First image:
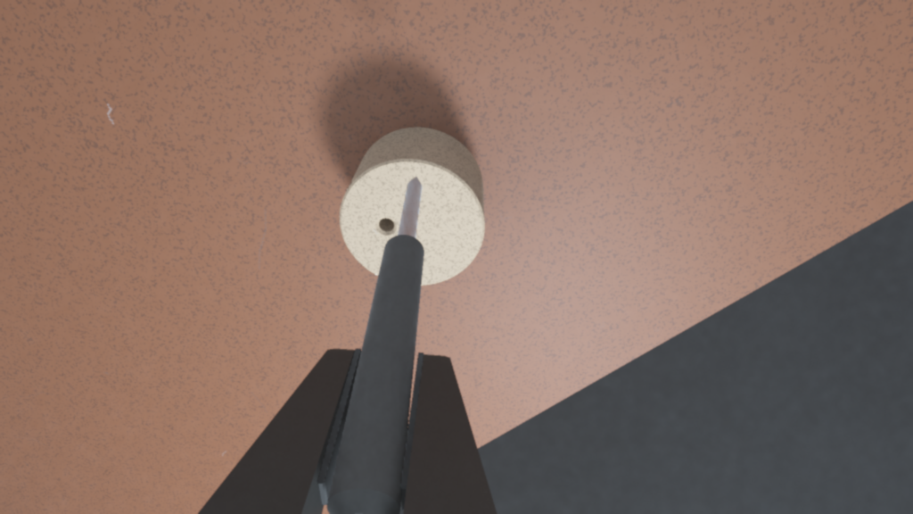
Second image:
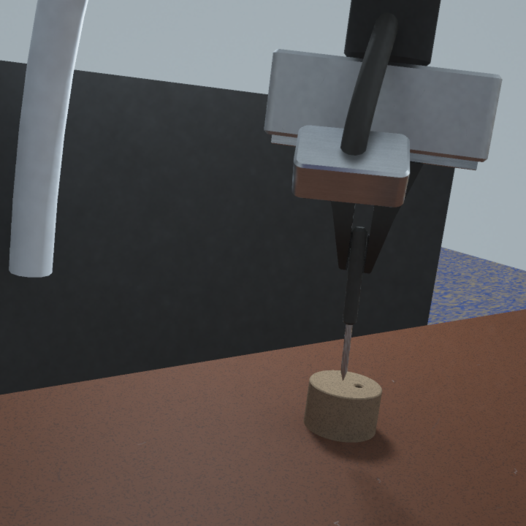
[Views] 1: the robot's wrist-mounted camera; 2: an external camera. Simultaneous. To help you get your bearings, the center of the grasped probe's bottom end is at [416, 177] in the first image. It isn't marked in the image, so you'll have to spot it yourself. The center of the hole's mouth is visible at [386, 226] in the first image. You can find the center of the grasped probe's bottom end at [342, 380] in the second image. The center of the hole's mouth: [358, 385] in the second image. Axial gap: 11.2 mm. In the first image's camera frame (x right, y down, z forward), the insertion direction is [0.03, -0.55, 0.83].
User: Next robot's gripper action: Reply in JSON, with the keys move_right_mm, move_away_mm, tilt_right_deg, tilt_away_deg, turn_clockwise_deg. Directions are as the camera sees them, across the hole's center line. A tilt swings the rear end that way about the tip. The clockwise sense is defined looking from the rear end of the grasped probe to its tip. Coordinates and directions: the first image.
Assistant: {"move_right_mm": -5.0, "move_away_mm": 26.7, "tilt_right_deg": -2, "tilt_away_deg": 0, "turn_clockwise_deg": 0}
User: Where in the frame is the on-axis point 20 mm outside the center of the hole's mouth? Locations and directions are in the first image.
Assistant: [376, 257]
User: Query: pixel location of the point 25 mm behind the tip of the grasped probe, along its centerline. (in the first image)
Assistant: [409, 217]
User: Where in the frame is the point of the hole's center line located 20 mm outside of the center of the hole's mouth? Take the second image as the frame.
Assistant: [363, 359]
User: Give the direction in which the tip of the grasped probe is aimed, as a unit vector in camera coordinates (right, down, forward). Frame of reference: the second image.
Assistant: [-0.09, 0.97, 0.21]
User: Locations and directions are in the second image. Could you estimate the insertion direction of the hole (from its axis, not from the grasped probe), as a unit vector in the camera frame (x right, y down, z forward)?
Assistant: [-0.12, 0.97, 0.22]
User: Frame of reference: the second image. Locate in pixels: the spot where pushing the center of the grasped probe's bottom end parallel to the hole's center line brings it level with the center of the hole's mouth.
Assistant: [340, 396]
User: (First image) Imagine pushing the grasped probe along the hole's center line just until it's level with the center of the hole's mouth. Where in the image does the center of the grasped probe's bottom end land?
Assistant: [419, 162]
